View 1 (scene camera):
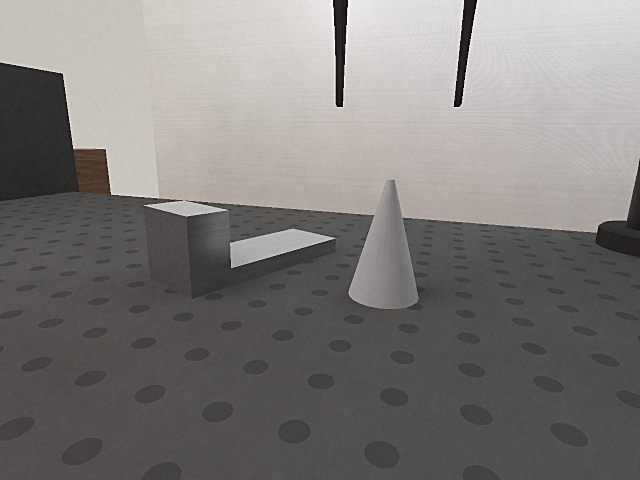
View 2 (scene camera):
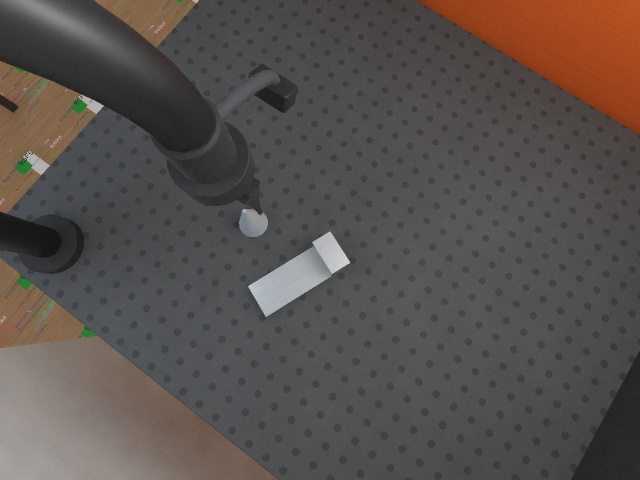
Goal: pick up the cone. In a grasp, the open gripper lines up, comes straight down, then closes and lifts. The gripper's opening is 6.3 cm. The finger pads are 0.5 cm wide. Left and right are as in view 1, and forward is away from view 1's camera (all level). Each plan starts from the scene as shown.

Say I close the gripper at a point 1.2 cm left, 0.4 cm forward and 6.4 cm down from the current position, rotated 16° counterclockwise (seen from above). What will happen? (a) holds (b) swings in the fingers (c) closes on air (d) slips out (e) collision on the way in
a

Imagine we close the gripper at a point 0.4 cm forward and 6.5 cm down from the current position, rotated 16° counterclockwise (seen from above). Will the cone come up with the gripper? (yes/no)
yes

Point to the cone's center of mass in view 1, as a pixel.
[385, 263]
